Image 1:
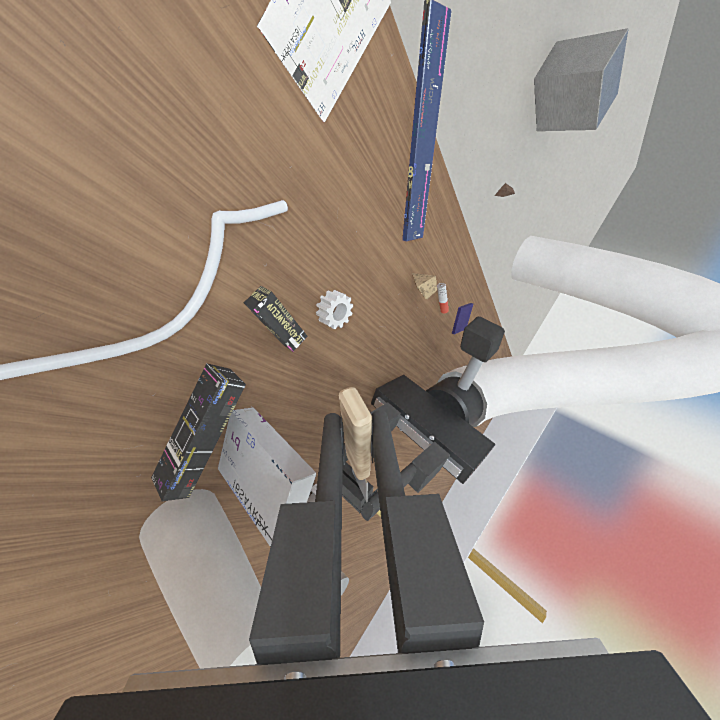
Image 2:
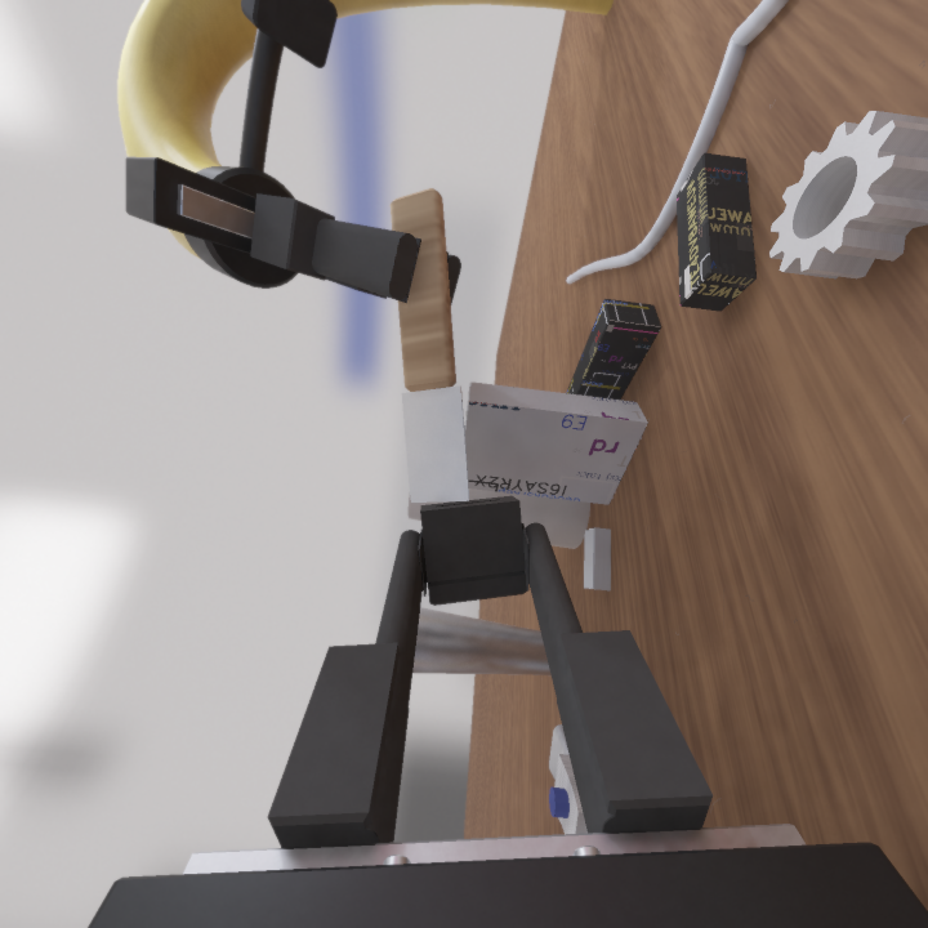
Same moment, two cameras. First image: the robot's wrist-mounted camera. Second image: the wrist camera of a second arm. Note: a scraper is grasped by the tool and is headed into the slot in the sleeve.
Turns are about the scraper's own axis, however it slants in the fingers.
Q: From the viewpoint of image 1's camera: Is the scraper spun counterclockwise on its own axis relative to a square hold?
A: Yes
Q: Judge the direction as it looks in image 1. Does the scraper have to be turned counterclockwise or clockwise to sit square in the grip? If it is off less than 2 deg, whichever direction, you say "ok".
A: Clockwise
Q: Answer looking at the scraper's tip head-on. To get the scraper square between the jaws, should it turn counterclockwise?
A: Yes
